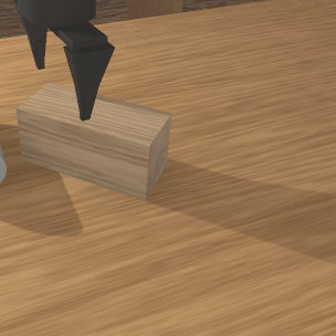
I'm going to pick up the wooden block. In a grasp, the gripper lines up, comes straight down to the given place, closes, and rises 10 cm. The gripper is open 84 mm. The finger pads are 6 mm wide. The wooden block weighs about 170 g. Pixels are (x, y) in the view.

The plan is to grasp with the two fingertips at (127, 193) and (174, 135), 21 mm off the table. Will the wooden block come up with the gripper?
Yes.
